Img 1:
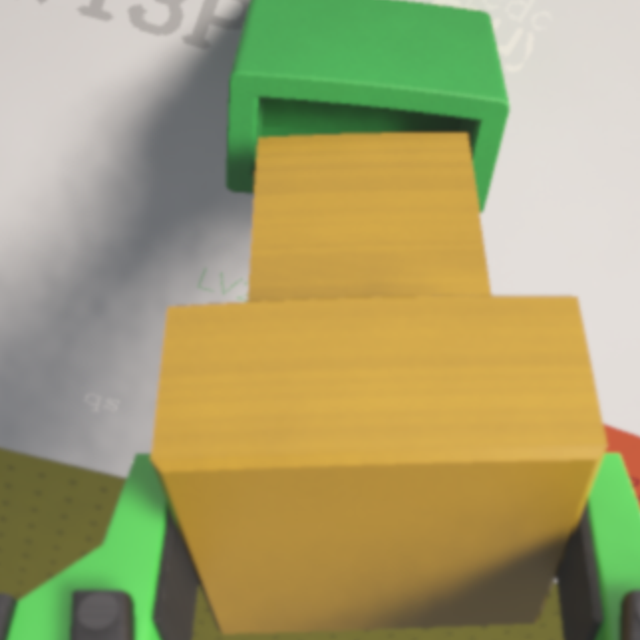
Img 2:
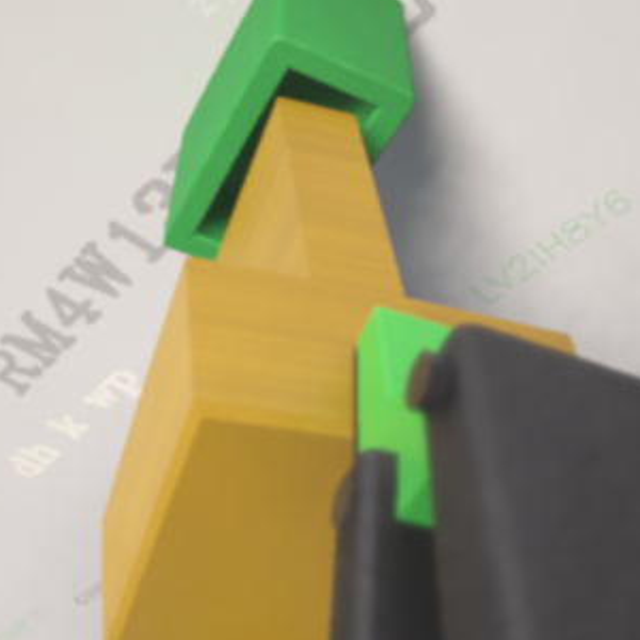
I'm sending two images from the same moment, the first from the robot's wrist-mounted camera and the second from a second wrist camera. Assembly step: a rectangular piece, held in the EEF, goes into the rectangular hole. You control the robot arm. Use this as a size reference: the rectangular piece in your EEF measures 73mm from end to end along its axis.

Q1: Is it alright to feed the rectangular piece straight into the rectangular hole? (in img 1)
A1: Not yet. Swing the rectangular piece's rear end 2 degrees to the left and 7 degrees nearer to the camera, pivoting on its tip. Twist it 7 degrees clockwise, as seen from its rear end. Then guide it straight in.
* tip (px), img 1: (363, 162)
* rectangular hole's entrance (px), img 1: (363, 146)
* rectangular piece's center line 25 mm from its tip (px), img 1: (367, 270)
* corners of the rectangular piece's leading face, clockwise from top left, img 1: (258, 138), (467, 133), (462, 188), (264, 193)
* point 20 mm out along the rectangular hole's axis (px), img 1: (361, 215)
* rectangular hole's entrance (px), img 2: (281, 174)
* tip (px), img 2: (281, 191)
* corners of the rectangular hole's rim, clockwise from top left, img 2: (289, 71), (376, 109), (275, 264), (196, 235)
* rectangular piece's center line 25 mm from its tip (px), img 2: (297, 293)
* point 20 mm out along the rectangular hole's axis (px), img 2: (277, 250)
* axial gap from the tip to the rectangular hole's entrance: 5.1 mm
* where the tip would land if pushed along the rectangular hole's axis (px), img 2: (282, 174)
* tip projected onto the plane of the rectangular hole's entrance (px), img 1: (363, 146)
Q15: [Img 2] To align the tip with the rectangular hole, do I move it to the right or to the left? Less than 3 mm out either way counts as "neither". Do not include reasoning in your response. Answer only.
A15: neither
